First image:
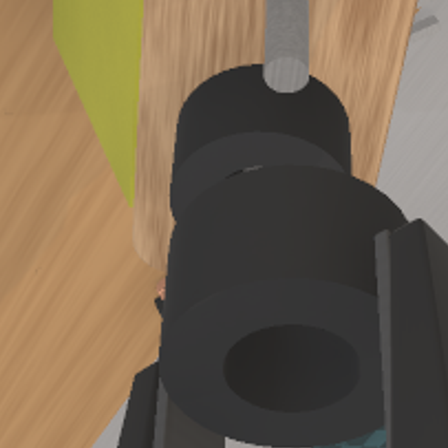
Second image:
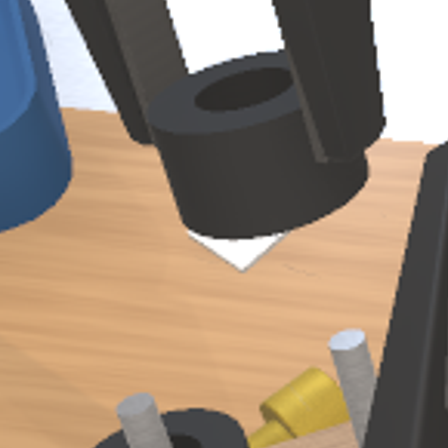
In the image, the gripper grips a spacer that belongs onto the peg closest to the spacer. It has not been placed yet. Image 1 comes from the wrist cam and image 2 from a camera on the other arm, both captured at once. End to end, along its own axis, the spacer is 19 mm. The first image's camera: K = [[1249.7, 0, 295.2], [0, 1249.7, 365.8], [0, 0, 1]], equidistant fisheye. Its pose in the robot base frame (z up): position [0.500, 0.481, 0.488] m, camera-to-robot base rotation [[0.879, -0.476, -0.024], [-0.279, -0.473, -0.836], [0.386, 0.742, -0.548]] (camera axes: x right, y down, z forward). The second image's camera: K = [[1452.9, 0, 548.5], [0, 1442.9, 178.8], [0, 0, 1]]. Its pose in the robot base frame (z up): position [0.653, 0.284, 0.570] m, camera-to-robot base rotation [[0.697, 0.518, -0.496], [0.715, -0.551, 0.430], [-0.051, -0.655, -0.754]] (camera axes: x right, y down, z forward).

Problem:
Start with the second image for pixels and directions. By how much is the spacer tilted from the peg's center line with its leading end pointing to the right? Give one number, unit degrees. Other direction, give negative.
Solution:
0
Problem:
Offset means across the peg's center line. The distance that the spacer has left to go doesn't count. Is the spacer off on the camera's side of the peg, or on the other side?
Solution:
the camera's side
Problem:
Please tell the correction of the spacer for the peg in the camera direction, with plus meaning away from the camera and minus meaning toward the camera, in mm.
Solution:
+1.5 mm
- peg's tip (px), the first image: (286, 75)
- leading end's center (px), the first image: (292, 256)
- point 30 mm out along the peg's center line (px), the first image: (285, 217)
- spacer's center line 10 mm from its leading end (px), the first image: (292, 313)
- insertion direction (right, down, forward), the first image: [0.00, -0.77, 0.64]
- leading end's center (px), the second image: (275, 192)
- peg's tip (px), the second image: (346, 339)
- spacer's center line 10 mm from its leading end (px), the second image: (260, 138)
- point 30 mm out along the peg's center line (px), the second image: (304, 193)
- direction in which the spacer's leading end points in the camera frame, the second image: [0.17, 0.88, 0.45]
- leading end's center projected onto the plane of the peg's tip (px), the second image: (323, 351)
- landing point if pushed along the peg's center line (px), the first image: (292, 100)
